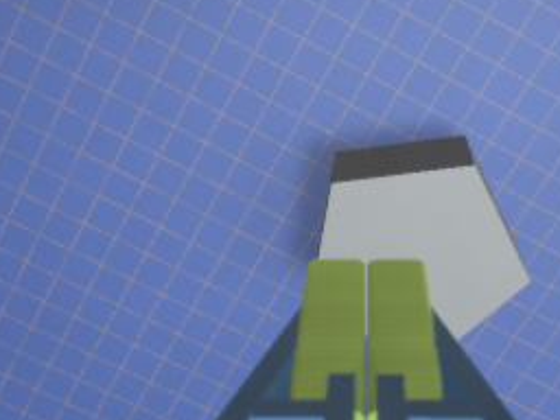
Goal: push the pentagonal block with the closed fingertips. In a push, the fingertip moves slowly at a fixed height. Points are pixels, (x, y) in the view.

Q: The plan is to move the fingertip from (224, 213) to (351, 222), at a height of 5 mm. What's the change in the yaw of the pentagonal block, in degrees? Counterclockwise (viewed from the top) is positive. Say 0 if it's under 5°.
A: 0
